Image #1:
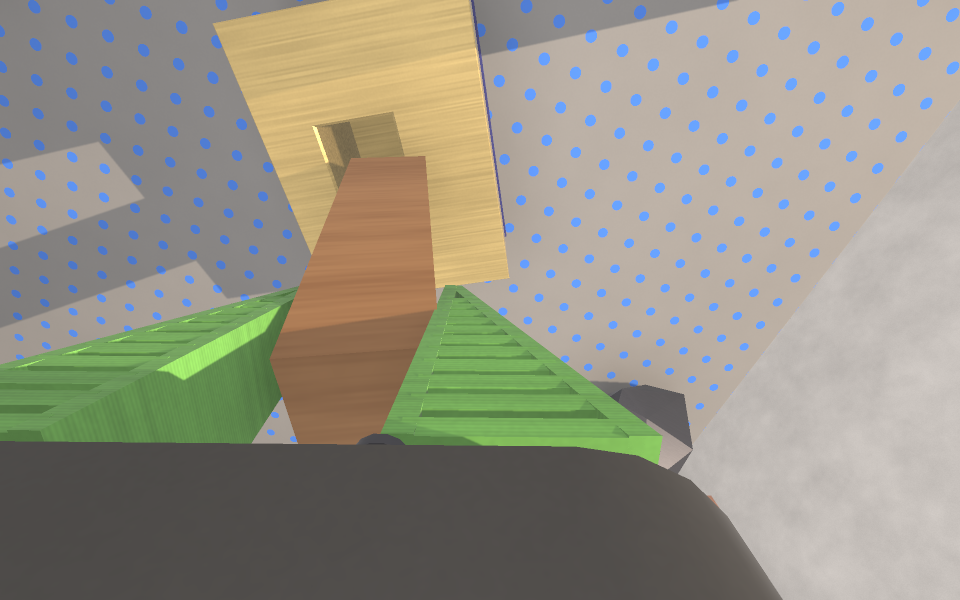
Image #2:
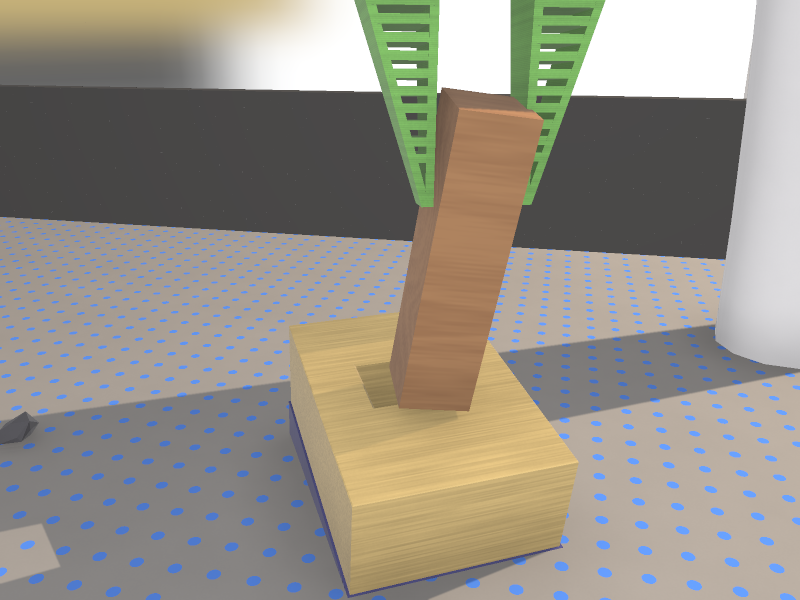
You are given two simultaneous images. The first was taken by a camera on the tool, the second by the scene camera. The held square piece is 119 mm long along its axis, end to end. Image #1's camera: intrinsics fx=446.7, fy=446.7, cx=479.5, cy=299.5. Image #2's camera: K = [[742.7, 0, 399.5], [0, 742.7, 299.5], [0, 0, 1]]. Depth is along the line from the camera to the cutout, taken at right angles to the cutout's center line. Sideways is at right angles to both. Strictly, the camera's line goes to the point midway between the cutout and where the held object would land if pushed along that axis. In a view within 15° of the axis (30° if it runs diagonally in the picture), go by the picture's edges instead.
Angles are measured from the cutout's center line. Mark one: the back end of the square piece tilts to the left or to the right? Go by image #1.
right
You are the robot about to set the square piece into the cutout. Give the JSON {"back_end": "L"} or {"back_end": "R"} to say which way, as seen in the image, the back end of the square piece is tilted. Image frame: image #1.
{"back_end": "R"}
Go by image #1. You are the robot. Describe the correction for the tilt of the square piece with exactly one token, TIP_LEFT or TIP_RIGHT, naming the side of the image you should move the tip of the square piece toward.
TIP_RIGHT
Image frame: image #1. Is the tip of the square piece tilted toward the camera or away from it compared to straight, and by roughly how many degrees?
Away from the camera, 4.6°
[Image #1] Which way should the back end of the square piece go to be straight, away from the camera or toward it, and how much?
Away from the camera, 4.6 degrees.
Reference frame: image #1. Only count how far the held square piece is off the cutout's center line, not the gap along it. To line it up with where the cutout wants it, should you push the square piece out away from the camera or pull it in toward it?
Pull in
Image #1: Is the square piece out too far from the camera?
Yes
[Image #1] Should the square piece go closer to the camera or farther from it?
Closer
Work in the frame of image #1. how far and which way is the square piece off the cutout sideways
15.2 mm right
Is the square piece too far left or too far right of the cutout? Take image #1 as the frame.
right
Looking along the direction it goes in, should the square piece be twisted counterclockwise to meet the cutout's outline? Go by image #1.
Yes.
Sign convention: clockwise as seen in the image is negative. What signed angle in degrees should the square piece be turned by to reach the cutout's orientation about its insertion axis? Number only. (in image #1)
9.5
